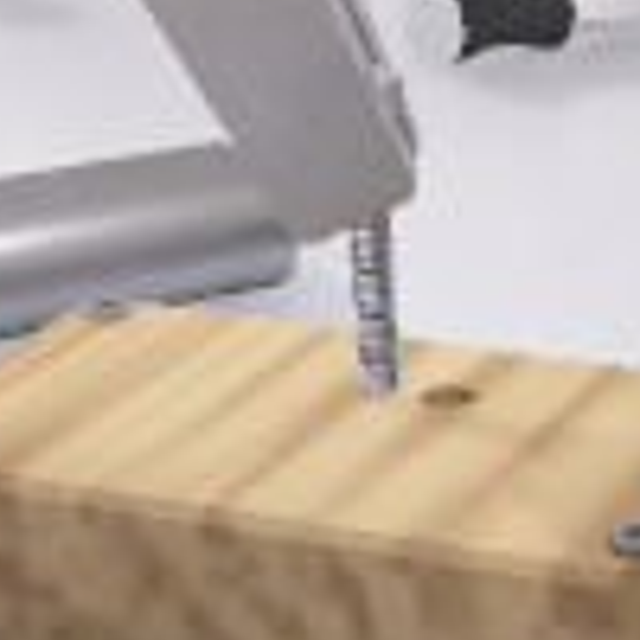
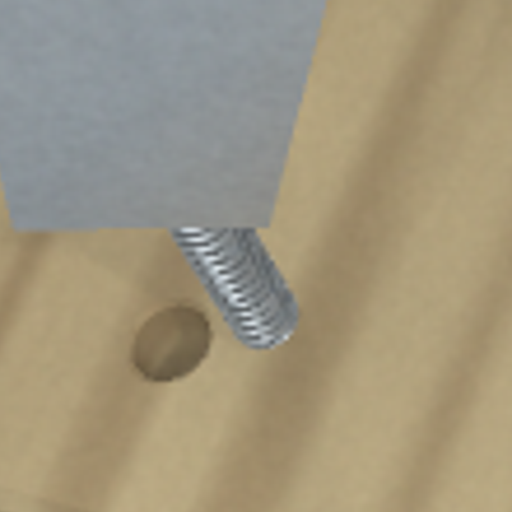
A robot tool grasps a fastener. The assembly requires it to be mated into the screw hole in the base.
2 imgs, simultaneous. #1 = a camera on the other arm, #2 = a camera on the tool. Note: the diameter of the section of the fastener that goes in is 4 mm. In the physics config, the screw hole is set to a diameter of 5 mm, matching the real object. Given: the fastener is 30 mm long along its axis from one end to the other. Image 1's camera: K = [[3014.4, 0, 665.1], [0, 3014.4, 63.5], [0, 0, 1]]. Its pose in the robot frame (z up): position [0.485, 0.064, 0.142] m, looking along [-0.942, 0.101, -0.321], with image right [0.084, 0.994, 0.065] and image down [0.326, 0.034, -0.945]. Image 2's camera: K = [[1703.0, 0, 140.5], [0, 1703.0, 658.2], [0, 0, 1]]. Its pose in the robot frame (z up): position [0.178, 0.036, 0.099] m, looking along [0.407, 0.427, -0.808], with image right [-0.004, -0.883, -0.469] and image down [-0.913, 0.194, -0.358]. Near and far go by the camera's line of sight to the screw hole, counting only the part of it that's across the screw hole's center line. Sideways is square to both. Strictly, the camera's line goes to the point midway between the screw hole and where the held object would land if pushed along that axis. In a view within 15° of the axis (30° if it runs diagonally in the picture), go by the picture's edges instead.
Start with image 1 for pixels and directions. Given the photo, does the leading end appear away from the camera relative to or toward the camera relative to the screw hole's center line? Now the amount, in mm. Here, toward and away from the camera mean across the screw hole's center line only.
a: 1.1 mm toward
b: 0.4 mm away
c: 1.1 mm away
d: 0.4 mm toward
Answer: c
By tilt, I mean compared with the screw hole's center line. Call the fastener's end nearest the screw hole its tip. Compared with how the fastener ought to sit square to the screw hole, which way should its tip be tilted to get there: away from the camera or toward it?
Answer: Toward it
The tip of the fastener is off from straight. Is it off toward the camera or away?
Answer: away
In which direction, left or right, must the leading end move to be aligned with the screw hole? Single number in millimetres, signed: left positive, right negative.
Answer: -6.3
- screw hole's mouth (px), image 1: [448, 394]
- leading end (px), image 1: [378, 386]
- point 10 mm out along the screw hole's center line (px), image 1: [443, 291]
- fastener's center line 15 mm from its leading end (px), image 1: [370, 233]
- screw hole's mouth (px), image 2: [169, 340]
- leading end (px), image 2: [268, 322]
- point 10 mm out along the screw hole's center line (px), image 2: [98, 247]
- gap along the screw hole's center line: 0.8 mm
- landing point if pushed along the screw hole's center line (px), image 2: [272, 329]
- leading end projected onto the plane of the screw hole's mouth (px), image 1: [379, 394]
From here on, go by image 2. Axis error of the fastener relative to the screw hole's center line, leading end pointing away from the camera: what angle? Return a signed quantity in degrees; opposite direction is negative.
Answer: -3
